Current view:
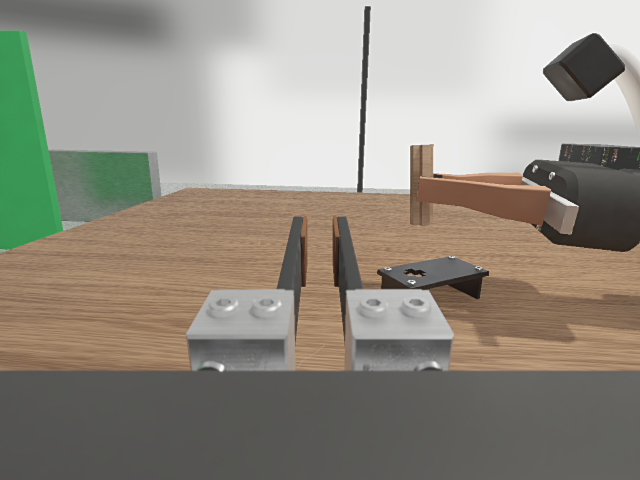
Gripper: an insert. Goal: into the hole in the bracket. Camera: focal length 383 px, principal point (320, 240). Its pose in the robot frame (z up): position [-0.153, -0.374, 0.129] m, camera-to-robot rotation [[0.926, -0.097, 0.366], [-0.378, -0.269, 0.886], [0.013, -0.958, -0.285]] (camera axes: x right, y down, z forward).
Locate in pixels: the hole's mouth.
(414, 272)
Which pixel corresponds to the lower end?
(421, 223)
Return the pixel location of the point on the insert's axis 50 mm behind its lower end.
(421, 154)
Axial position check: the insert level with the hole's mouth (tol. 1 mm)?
no
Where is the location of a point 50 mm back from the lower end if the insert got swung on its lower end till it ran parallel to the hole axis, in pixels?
(427, 154)
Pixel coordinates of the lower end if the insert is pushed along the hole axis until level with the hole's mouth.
(417, 269)
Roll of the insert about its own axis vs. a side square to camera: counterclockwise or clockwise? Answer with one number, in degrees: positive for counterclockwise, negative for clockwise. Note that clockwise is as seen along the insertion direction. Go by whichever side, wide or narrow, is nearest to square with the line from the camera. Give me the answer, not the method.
+26.0
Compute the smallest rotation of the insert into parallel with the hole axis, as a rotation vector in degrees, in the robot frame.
[5, 2, 0]
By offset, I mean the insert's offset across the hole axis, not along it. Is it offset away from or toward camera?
Away
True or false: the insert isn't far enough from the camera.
False
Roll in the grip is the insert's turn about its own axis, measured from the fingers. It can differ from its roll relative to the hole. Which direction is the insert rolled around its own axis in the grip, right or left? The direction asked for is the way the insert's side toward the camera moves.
right
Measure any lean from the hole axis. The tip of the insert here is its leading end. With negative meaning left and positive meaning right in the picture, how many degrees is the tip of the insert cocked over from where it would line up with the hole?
4.6°
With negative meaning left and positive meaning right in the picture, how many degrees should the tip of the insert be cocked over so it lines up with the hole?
-4.6°
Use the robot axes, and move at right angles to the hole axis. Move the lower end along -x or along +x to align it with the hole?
-x
